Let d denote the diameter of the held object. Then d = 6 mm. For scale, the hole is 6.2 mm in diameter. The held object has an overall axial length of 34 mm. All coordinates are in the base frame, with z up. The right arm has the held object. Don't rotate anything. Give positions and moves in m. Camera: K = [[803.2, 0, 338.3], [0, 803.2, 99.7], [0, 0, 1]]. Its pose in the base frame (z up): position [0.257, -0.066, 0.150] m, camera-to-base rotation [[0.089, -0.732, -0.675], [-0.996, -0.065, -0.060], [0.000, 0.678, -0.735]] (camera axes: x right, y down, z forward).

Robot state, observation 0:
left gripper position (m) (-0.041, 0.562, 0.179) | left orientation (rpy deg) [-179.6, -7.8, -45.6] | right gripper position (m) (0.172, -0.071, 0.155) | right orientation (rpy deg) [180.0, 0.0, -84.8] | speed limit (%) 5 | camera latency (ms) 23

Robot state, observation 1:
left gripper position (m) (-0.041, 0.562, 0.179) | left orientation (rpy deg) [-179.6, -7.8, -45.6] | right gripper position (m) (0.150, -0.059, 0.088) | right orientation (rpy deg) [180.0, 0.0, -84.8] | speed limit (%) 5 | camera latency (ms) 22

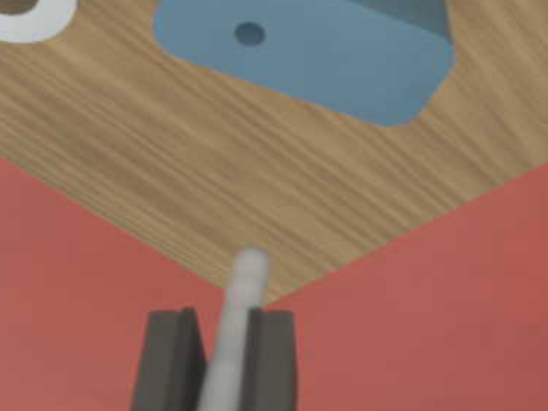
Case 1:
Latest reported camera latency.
22 ms

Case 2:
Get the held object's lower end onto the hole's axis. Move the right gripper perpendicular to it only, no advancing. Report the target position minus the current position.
(0.005, 0.005, 0.000)

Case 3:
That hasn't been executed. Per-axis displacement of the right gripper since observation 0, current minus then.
(-0.022, 0.012, -0.067)
